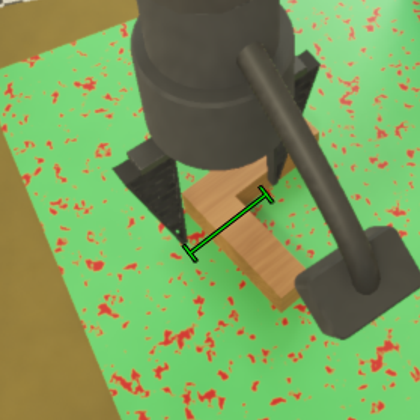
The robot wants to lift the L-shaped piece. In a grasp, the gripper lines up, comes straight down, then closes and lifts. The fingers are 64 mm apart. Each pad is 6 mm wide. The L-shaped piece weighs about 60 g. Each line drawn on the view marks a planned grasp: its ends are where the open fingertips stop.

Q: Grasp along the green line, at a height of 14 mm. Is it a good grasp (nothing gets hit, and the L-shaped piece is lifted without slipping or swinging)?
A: Yes.
